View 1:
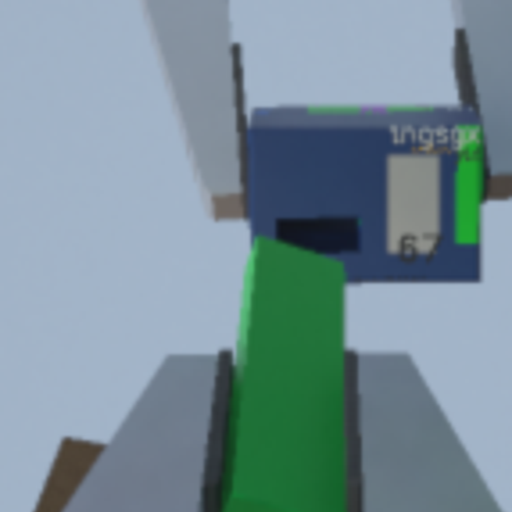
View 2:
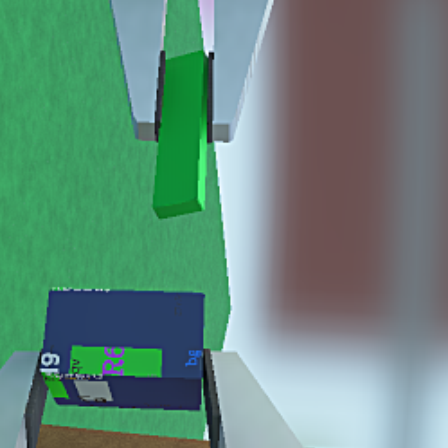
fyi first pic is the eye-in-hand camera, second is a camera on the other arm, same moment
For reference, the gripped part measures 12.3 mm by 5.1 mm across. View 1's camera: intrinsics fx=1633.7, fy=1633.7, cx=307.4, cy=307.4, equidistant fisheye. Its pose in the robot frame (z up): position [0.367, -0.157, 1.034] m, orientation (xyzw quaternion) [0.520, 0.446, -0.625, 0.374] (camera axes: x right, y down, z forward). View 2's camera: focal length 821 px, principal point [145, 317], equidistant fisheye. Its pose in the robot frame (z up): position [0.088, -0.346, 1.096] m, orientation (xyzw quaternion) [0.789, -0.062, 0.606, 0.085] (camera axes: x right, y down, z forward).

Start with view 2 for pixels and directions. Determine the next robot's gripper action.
Swing the gripped part's tail end 11° nearer to the camera, pivoting on its tip. Roll it 20° anticlockwise, as seen from its tail end. Shift the gripped part 3 mm to the left and 3 mm further from the camera. Then guide it straight in.
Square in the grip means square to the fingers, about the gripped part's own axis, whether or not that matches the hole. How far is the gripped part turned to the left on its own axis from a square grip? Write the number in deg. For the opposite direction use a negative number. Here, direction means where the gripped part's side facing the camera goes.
20
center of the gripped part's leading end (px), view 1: [294, 264]
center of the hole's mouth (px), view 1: [318, 235]
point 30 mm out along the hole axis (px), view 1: [317, 288]
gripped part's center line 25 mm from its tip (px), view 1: [290, 354]
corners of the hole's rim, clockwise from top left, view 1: [275, 217], [360, 217], [360, 253], [276, 253]
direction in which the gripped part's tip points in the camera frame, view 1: [0.01, -0.46, 0.89]
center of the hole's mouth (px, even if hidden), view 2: [161, 318]
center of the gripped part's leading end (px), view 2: [178, 209]
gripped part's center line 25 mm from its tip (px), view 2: [182, 142]
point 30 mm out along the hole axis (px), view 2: [166, 211]
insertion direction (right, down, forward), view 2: [-0.06, 0.92, -0.39]
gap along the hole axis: 29 mm
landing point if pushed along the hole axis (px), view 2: [173, 313]
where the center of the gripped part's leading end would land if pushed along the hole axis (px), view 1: [298, 215]
